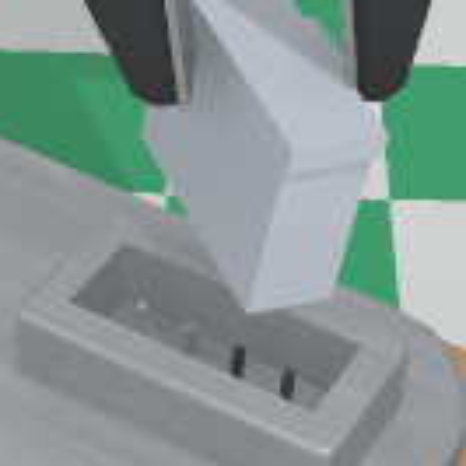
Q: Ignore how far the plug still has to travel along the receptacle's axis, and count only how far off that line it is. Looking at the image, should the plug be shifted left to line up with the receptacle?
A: Yes
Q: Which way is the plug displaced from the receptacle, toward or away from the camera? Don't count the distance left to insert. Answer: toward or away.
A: away
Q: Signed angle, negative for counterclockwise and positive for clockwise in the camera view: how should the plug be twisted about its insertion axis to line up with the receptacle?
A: -35.4°
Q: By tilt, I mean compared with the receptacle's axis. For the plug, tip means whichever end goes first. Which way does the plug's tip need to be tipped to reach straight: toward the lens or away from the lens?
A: Away from the lens, by 1.8°.
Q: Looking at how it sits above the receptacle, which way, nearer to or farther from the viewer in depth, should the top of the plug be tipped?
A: Toward the viewer
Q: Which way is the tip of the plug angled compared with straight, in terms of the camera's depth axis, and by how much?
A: Toward the camera, 1.8°
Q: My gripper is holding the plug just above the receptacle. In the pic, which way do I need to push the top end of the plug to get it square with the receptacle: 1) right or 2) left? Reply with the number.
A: 2
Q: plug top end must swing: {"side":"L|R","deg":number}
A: {"side":"L","deg":7.9}
